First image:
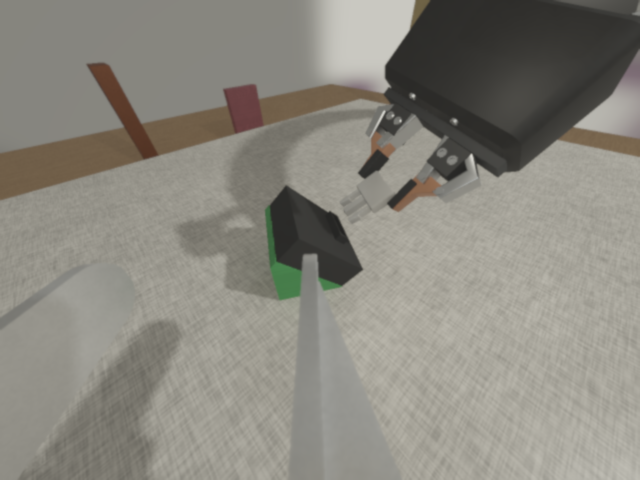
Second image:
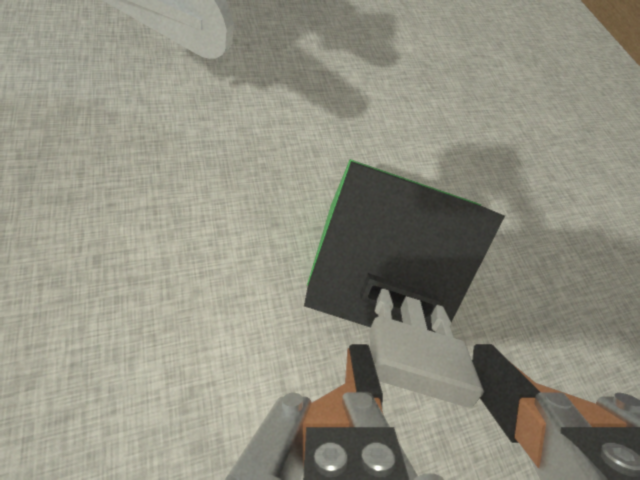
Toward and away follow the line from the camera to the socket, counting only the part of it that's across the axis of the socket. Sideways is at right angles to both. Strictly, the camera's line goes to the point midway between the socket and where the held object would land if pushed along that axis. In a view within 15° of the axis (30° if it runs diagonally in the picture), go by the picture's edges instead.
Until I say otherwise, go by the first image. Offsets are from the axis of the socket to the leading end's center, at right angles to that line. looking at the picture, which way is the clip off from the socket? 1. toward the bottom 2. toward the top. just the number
2
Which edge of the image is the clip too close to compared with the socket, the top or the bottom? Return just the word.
top
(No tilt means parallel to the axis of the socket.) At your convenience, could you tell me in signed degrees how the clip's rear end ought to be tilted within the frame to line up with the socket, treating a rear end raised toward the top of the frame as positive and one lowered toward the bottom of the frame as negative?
+9°
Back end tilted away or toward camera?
away
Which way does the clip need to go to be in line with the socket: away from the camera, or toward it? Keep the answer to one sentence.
It needs to go away from the camera.
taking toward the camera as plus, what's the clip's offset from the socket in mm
+3.9 mm
